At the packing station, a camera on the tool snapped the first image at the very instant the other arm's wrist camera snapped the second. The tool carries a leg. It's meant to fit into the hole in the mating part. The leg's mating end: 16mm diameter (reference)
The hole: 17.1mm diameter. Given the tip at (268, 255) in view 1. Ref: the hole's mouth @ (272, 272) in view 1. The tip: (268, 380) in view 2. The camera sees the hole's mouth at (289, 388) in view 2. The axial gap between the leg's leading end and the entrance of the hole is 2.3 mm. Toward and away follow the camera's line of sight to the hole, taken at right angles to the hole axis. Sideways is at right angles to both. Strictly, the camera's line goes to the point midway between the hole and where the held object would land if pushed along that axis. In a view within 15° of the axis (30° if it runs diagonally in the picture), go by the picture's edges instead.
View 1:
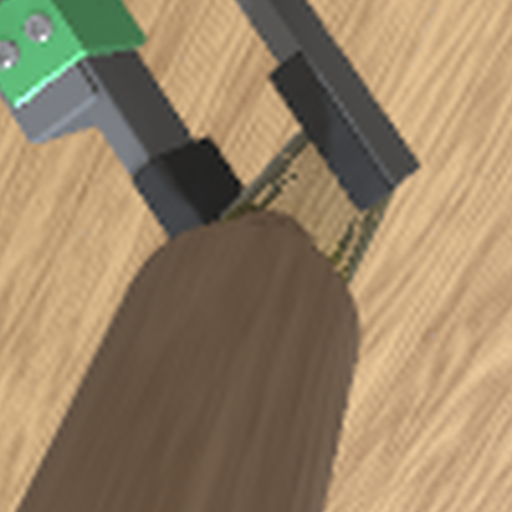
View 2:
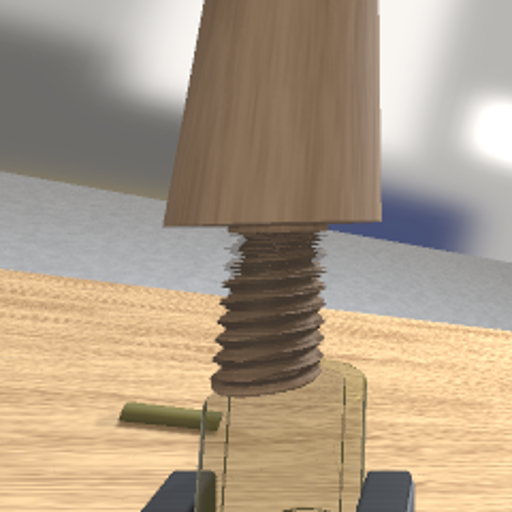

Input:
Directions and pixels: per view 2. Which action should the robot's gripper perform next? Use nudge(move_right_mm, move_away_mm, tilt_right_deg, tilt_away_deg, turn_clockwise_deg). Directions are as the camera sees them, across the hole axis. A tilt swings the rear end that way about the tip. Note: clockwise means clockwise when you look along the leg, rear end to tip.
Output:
nudge(3.1, 1.9, -1, -8, 0)
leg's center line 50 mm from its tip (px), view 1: (193, 464)
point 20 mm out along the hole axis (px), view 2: (296, 256)
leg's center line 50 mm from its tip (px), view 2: (292, 68)
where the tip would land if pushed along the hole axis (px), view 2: (267, 397)
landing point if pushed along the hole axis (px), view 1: (272, 249)

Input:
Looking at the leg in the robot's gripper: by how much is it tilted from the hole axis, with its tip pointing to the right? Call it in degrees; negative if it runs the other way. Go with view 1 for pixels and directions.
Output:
-6

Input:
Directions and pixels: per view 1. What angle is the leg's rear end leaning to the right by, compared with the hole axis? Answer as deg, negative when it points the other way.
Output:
6

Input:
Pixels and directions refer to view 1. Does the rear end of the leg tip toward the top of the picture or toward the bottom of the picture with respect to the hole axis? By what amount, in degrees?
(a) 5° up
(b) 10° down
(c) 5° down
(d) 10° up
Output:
c
